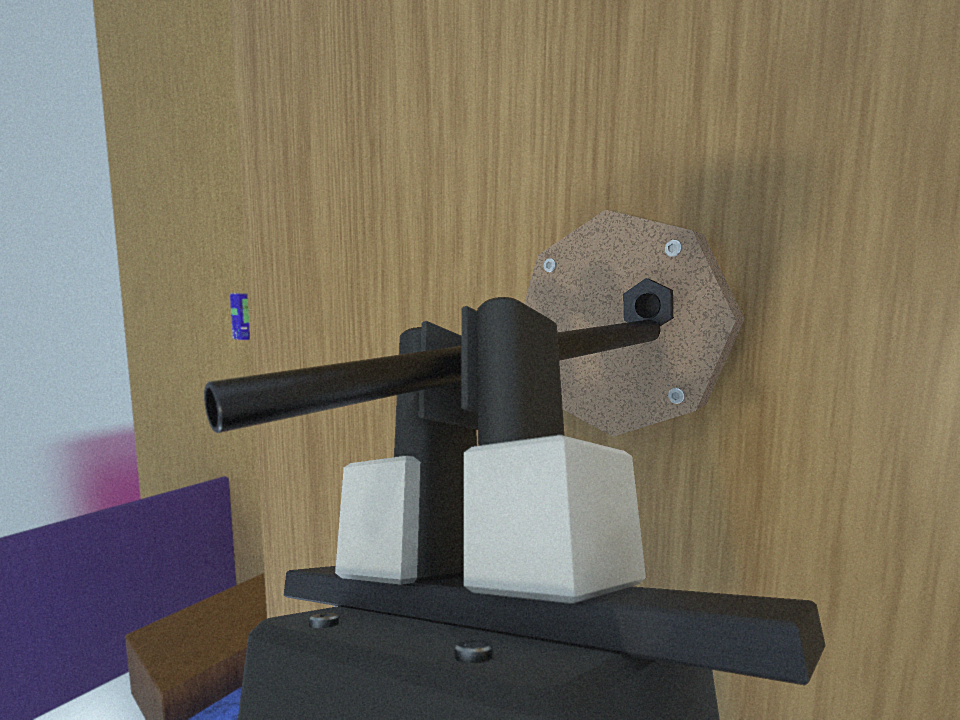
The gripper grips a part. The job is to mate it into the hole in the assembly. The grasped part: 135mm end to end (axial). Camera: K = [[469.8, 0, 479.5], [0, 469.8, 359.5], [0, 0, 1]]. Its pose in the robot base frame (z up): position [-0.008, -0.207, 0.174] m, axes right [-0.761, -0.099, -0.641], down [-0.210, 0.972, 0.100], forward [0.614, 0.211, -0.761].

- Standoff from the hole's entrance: 3.4 mm

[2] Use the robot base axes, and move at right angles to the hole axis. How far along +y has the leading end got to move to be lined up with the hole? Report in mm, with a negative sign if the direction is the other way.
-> -7.9
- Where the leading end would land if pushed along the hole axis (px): (653, 329)
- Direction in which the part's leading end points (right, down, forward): [0.71, -0.13, 0.69]

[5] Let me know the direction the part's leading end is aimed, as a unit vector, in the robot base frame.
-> [-0.09, -0.05, -0.99]
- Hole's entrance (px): (646, 305)

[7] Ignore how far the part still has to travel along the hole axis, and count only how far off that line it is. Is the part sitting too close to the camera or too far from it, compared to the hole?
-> Too close

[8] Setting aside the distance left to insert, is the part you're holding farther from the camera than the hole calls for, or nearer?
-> Nearer

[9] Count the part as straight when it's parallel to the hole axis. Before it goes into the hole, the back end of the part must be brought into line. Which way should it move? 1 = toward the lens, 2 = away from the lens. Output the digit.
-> 1

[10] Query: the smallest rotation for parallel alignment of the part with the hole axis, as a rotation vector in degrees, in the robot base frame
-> [3, -5, 0]
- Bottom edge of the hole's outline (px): (647, 318)
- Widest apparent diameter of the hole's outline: 25 px
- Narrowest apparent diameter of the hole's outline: 24 px

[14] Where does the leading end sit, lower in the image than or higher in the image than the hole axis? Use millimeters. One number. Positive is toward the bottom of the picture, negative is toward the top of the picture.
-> 8.6

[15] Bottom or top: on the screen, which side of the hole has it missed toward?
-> bottom

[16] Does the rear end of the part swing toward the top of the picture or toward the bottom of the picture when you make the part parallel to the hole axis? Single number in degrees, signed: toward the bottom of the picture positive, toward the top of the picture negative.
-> -1

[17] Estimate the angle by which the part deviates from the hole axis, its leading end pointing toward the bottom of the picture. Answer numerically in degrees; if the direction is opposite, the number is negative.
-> -1
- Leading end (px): (649, 330)
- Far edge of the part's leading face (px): (639, 331)
